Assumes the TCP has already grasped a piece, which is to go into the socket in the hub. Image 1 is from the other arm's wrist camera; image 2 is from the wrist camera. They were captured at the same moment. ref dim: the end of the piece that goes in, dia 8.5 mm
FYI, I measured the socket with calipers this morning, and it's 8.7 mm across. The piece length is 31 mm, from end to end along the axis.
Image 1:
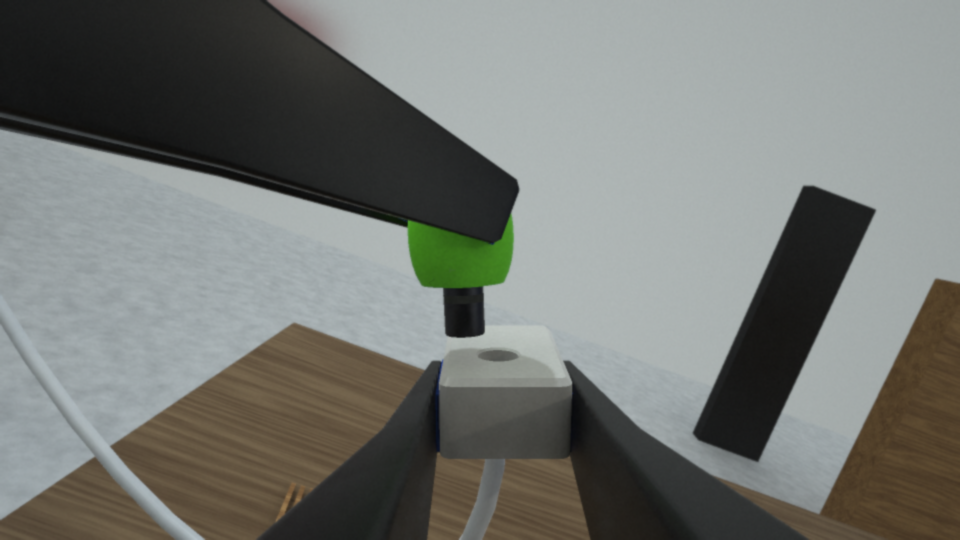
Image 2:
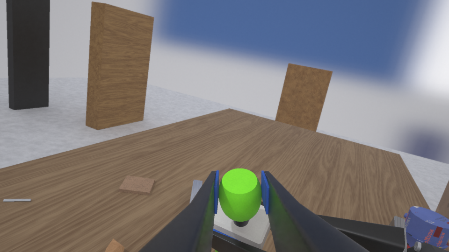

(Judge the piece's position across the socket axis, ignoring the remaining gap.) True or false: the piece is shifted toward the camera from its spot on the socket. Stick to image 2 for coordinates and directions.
True
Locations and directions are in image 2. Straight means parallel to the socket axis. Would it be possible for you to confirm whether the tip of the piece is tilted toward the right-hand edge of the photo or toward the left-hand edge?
It is tilted toward the right-hand edge.
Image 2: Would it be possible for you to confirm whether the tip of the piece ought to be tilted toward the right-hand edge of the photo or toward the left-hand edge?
It ought to be tilted toward the left-hand edge.
